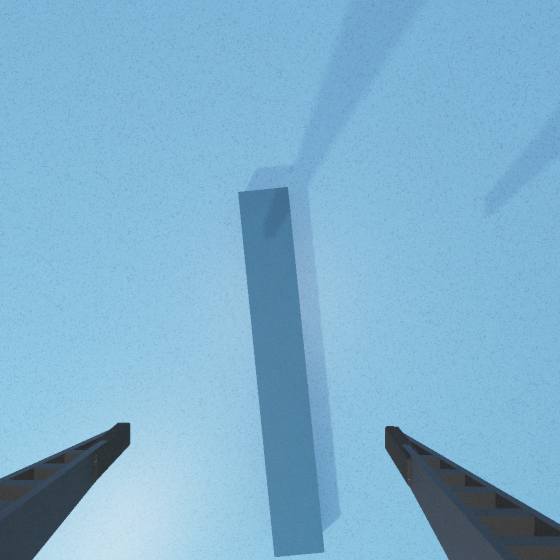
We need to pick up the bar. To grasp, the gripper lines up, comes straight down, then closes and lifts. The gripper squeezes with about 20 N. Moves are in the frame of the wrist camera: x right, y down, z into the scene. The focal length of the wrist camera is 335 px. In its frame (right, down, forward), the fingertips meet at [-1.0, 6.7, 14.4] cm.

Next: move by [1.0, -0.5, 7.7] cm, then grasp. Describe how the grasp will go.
The fingers miss it, and close on air.

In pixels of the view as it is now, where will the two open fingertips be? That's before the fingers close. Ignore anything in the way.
[197, 372] and [363, 374]

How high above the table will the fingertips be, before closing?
2.2 cm

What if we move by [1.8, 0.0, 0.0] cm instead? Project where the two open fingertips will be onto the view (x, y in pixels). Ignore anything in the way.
[173, 433] and [427, 437]

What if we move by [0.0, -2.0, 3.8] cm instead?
[161, 364] and [362, 366]

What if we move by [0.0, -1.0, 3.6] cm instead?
[160, 384] and [363, 387]

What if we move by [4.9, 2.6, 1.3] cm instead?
[248, 475] and [481, 478]
